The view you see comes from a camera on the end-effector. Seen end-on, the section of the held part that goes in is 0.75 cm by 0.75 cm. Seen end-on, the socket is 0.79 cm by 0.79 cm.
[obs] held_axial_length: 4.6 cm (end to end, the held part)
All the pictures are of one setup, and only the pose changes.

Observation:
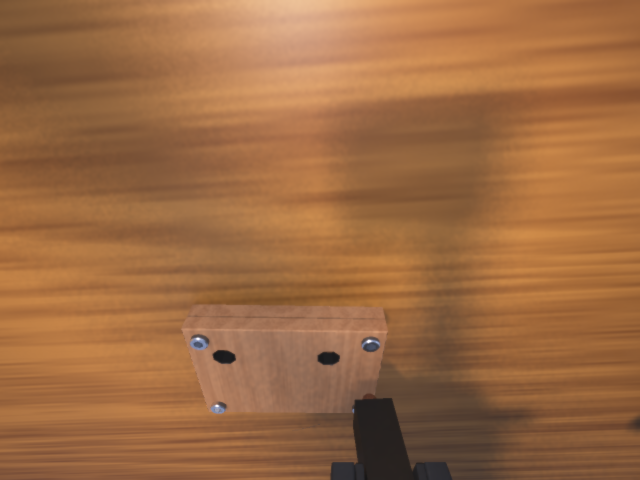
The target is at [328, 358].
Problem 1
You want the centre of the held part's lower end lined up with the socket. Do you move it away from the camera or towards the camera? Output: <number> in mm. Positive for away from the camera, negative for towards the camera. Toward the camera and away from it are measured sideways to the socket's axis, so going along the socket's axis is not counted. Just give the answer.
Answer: -17.0
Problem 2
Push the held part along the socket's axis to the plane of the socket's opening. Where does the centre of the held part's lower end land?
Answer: [366, 382]
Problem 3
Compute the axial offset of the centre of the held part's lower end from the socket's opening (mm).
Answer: 5.5

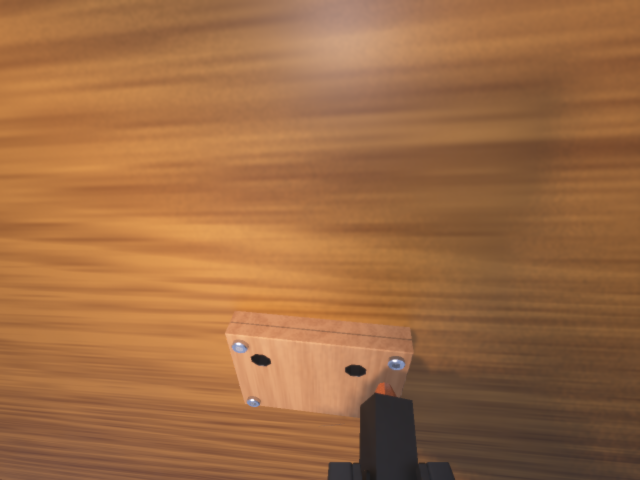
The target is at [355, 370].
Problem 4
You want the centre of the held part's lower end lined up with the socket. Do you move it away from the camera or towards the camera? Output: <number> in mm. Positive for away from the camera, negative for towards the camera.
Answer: 2.7
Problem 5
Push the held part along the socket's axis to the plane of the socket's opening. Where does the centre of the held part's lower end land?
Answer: [383, 368]
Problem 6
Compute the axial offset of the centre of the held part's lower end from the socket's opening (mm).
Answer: 6.4

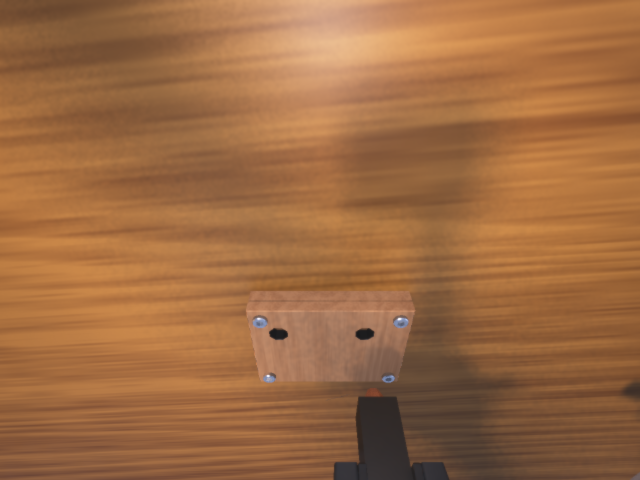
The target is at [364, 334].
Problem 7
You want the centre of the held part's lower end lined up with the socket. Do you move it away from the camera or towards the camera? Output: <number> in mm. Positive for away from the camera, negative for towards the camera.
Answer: 0.0
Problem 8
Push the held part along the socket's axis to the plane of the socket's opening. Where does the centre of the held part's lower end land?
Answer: [364, 334]
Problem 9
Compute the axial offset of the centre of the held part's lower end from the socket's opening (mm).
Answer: 25.0

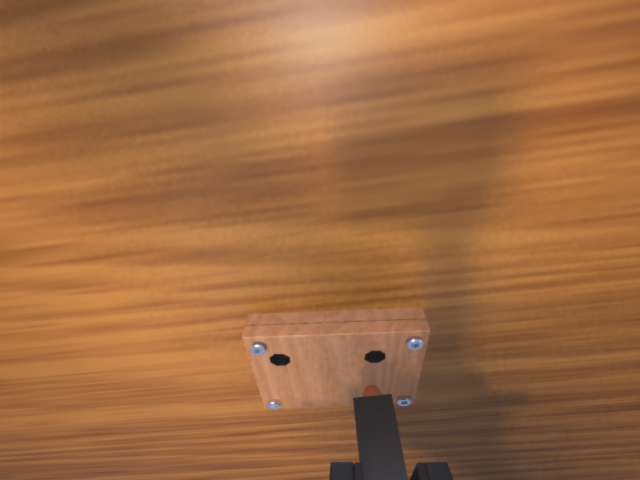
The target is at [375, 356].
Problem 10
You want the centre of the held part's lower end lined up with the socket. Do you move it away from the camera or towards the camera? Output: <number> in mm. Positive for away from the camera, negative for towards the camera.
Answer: -0.7
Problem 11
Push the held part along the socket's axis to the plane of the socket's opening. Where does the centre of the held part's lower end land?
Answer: [367, 358]
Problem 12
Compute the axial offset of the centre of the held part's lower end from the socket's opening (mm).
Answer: 11.5

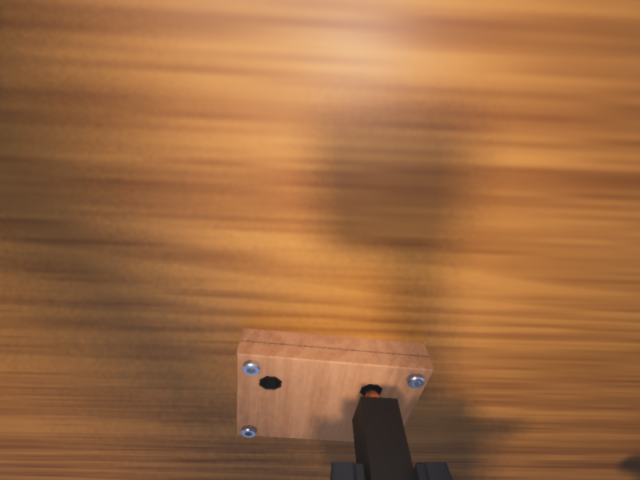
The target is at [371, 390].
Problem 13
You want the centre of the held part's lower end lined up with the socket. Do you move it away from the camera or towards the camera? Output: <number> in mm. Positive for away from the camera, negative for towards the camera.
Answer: 0.1
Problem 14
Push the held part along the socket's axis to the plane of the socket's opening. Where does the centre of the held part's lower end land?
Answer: [370, 390]
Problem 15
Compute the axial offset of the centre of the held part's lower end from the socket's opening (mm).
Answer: 1.1

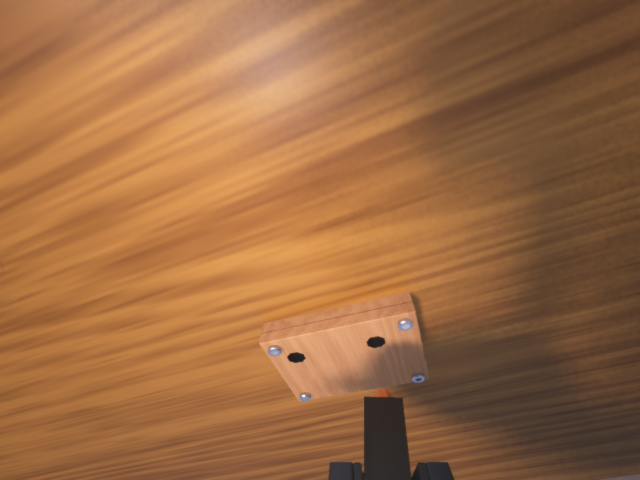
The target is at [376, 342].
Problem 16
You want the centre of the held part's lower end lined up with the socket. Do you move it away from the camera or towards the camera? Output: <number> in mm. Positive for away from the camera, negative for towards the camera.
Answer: 4.6
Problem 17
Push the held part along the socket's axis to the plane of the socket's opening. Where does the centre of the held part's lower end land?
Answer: [373, 336]
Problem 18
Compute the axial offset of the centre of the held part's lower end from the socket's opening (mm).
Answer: 24.9

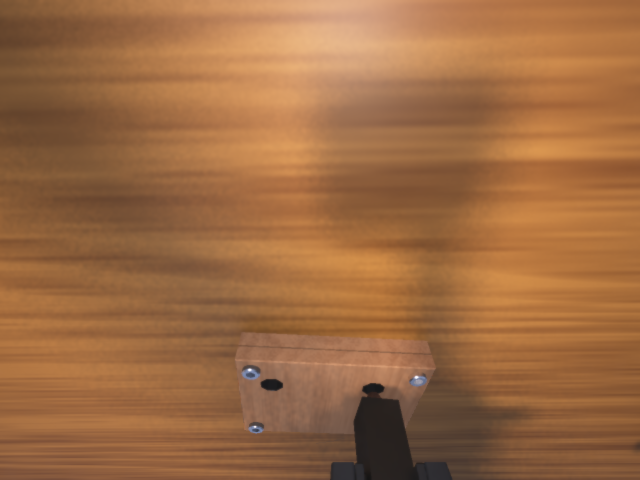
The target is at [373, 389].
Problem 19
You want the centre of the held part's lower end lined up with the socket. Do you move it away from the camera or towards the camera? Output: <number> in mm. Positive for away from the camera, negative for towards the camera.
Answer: -2.1
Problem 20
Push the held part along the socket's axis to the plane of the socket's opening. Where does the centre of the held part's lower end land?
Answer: [372, 392]
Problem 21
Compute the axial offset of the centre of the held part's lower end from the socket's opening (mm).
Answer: 1.1

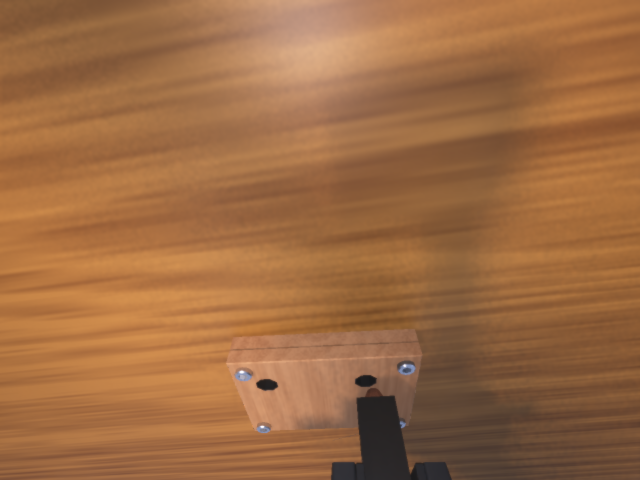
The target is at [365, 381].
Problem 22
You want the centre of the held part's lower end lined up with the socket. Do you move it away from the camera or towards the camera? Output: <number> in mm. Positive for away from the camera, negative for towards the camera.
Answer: -1.0
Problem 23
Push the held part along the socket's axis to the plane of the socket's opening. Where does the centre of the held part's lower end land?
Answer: [371, 382]
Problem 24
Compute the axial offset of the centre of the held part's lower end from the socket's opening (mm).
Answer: 3.4
